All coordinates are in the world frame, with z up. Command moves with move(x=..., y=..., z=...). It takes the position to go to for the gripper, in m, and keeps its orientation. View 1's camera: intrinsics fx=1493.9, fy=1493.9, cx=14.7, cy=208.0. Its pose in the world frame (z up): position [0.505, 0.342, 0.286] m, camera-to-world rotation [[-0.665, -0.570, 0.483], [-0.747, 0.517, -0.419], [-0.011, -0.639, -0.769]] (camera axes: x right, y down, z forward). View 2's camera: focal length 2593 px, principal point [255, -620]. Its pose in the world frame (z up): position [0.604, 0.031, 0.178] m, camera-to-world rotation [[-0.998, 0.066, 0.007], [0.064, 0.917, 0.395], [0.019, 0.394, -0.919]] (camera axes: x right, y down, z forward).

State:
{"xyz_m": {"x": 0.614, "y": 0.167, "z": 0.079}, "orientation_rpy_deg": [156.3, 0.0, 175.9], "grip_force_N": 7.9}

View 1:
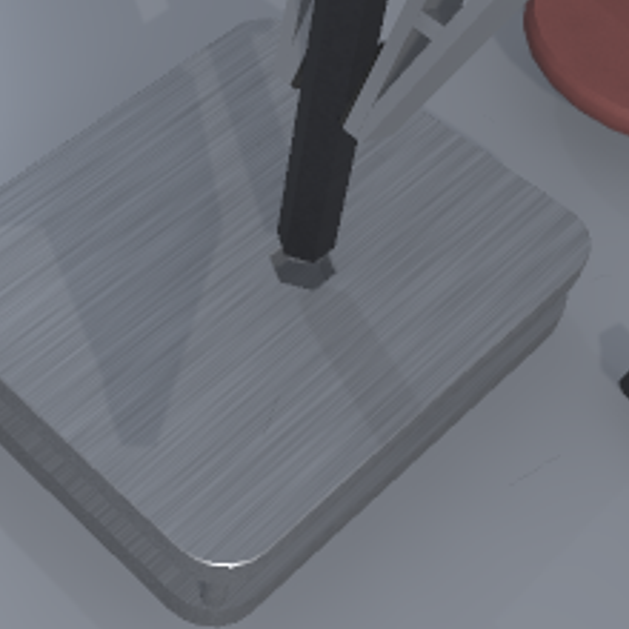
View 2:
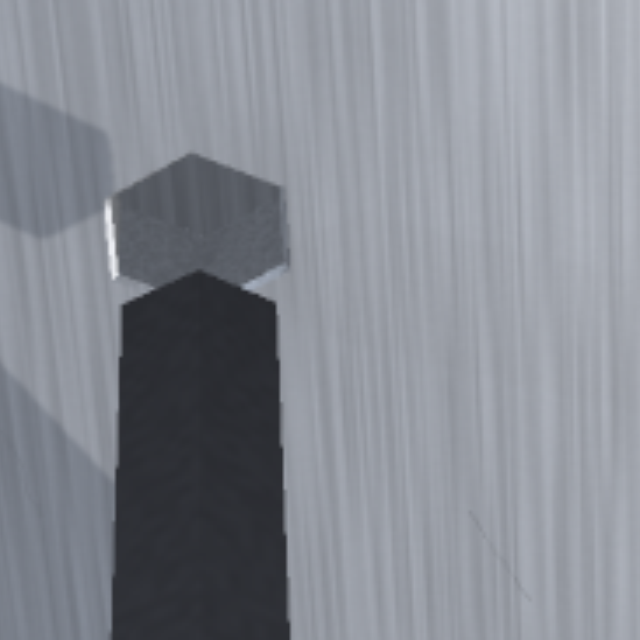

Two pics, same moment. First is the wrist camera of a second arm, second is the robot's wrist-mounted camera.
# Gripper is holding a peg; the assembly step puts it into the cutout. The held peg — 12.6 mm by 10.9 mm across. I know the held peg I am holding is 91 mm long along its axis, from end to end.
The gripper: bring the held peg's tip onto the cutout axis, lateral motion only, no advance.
move(x=0.614, y=0.166, z=0.079)
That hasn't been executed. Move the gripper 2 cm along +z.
move(x=0.614, y=0.167, z=0.099)
